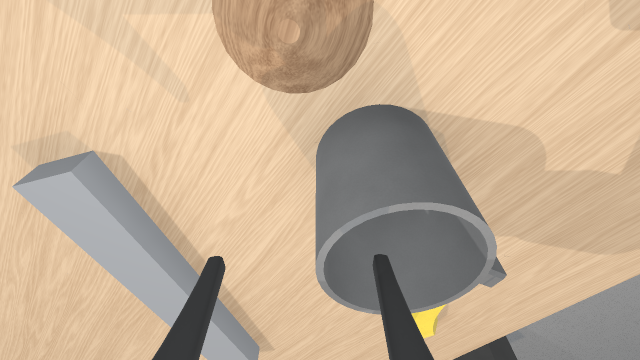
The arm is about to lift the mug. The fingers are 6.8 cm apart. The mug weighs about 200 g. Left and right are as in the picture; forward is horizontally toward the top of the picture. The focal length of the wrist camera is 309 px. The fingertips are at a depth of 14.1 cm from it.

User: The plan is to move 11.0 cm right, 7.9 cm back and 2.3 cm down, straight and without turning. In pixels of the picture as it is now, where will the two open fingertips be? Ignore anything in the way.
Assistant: [417, 306] and [518, 305]

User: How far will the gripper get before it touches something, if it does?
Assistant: About 3.3 cm

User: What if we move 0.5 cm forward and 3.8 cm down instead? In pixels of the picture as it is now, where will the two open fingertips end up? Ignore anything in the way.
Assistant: [239, 199] and [363, 197]

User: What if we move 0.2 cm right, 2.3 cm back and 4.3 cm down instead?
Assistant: [251, 228] and [362, 227]

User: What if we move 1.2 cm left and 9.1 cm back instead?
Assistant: [231, 352] and [339, 351]

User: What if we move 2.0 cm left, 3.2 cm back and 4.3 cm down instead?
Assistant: [217, 237] and [326, 236]

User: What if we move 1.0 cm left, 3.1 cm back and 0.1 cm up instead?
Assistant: [215, 300] and [347, 299]

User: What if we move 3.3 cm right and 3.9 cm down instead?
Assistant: [301, 204] and [423, 203]

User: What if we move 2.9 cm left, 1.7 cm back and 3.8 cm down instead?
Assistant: [196, 228] and [312, 226]

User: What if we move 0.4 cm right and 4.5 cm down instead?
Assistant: [250, 198] and [369, 196]
